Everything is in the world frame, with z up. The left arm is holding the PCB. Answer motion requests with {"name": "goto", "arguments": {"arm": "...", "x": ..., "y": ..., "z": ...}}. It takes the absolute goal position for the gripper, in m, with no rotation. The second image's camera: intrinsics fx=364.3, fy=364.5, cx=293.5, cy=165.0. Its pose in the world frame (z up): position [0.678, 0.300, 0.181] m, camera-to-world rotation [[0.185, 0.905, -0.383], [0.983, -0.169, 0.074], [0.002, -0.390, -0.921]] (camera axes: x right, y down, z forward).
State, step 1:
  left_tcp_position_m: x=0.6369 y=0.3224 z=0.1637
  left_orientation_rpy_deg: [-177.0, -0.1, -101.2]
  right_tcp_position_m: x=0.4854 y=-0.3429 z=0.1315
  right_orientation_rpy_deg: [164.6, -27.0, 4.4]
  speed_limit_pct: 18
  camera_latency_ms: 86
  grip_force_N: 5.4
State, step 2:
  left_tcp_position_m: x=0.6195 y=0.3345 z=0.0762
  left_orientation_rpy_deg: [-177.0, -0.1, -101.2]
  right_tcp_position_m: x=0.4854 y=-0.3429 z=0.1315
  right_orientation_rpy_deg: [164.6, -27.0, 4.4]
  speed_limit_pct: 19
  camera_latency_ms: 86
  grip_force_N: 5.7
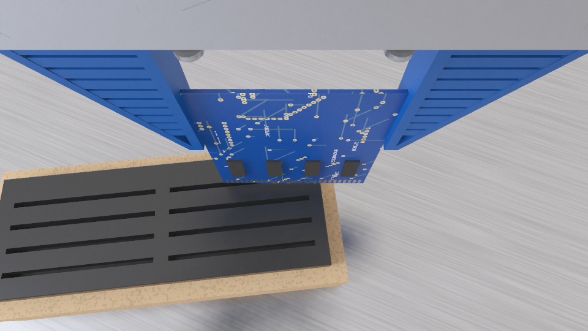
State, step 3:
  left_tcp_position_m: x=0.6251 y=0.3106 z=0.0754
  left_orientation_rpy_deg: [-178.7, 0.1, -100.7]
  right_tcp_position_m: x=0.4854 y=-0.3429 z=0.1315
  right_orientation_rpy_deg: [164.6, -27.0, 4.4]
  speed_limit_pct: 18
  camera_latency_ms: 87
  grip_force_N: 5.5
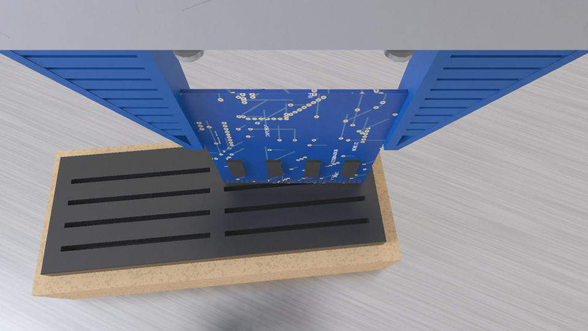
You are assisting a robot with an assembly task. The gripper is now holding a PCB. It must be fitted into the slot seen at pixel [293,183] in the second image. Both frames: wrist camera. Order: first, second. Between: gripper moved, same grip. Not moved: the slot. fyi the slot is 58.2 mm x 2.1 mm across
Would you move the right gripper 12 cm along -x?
{"name": "goto", "arguments": {"arm": "right", "x": 0.3654, "y": -0.3429, "z": 0.1315}}
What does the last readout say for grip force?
5.5 N
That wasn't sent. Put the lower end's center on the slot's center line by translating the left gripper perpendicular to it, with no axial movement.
{"name": "goto", "arguments": {"arm": "left", "x": 0.6251, "y": 0.3104, "z": 0.0754}}
